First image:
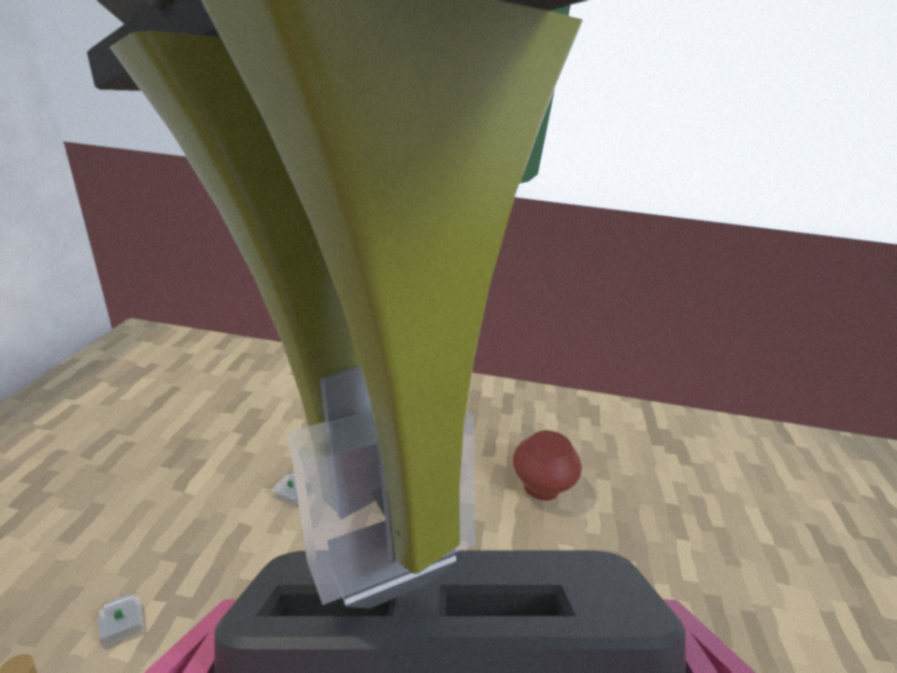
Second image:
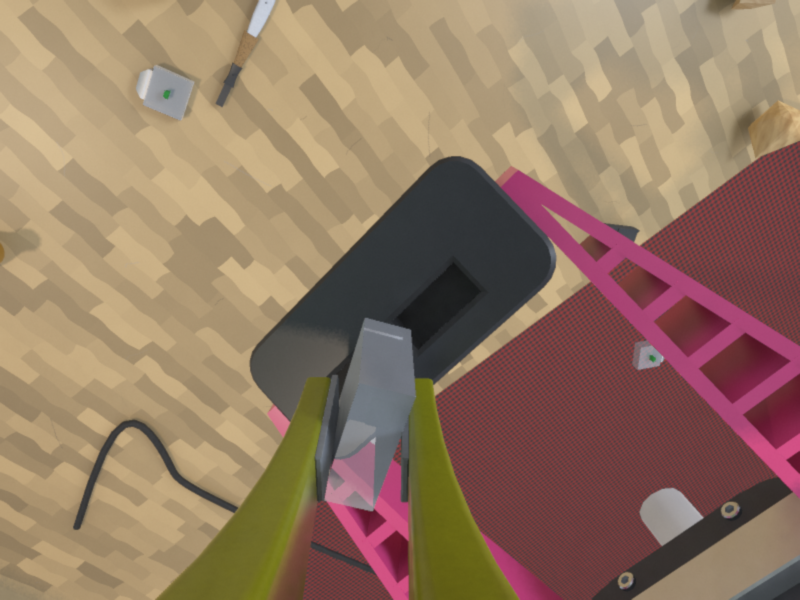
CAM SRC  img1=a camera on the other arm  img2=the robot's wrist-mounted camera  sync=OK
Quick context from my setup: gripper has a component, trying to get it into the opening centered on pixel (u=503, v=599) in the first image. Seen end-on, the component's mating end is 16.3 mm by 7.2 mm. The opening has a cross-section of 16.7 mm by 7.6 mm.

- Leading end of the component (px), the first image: (395, 585)
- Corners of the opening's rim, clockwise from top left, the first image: (446, 587), (556, 587), (567, 612), (445, 612)
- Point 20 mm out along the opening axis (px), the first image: (503, 460)
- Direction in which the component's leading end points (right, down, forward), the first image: [0.03, 0.94, 0.34]
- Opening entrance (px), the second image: (434, 307)
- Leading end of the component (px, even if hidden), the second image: (371, 359)
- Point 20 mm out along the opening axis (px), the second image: (413, 327)
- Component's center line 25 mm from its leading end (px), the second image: (366, 443)
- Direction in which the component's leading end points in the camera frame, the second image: [-0.02, -0.41, 0.91]
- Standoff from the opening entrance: 1.6 mm
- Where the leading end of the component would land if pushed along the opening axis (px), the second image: (373, 357)
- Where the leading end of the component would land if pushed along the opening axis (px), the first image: (395, 596)
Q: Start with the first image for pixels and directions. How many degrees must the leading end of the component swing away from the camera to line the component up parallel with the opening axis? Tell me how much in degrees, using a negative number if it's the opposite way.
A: -21
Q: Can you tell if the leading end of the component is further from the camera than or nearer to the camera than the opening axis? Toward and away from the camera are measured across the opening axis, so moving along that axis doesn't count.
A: Further
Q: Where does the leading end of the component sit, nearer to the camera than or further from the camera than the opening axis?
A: Further
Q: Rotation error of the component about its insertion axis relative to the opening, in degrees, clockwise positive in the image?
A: -27
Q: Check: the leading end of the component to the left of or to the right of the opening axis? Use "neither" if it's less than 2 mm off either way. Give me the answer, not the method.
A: Left
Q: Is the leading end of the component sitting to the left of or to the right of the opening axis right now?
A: Left
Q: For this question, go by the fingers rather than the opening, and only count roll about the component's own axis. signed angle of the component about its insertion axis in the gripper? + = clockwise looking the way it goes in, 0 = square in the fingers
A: +16°
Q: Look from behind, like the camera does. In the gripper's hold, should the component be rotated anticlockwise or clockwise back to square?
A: It should be rotated anticlockwise by 16 degrees.
